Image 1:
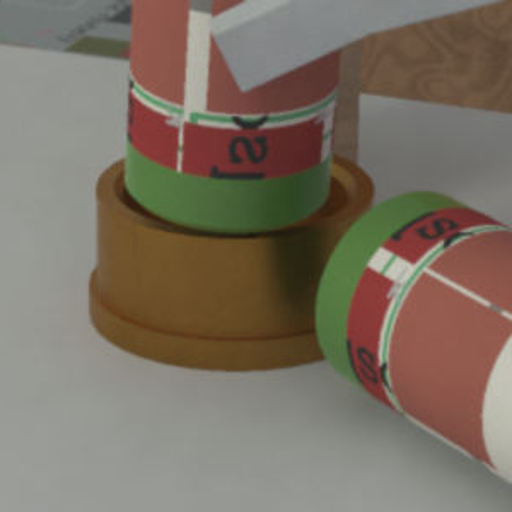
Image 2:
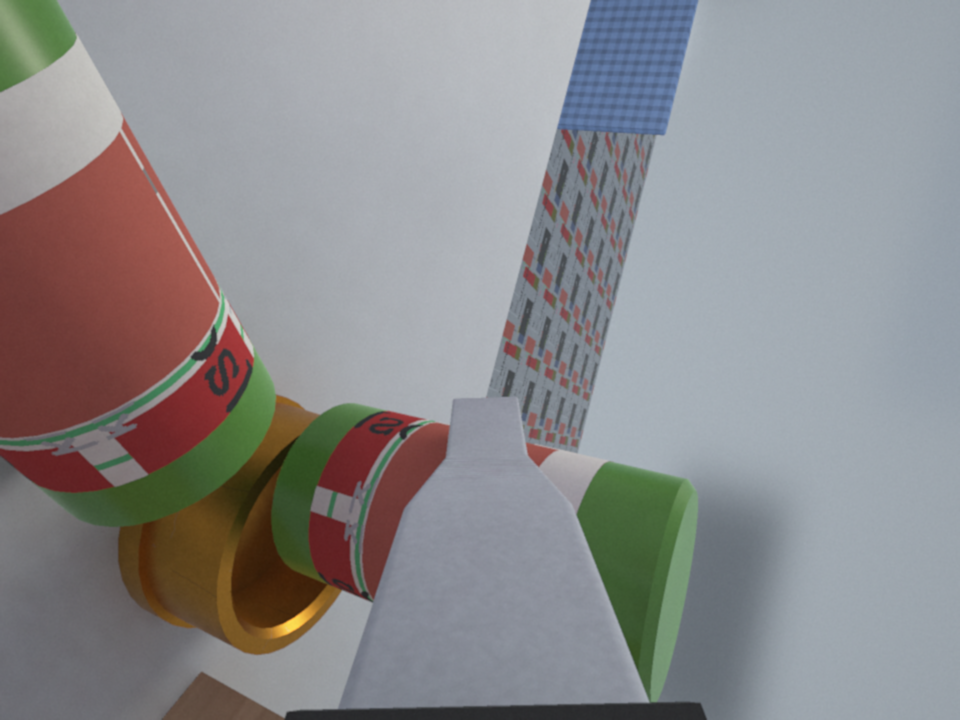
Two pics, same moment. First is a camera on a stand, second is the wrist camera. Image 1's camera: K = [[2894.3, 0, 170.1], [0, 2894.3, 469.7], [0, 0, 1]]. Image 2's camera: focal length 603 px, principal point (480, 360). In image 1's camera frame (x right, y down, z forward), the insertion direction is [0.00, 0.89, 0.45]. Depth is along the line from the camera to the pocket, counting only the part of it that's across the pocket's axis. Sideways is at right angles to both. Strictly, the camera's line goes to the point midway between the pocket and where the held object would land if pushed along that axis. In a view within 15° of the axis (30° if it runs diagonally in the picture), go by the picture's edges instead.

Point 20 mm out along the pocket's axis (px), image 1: (236, 104)
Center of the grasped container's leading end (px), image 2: (331, 485)
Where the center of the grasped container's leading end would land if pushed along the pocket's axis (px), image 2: (317, 480)
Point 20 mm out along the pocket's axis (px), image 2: (370, 558)
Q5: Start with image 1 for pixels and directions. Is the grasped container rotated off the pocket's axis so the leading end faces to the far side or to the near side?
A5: Far side
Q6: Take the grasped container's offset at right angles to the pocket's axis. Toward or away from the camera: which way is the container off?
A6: Toward the camera
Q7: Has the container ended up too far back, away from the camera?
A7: No
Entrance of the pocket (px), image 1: (235, 186)
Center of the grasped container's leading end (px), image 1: (226, 191)
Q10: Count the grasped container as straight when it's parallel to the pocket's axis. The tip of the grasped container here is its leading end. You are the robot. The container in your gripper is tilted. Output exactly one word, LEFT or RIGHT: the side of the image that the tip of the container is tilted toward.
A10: LEFT
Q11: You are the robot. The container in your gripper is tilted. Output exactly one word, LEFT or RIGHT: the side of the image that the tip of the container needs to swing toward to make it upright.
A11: RIGHT
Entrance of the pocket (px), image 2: (310, 534)
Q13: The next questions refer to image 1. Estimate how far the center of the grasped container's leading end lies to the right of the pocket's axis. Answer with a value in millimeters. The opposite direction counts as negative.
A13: -2
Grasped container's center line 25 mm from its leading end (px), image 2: (408, 509)
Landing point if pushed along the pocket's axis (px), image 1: (226, 211)
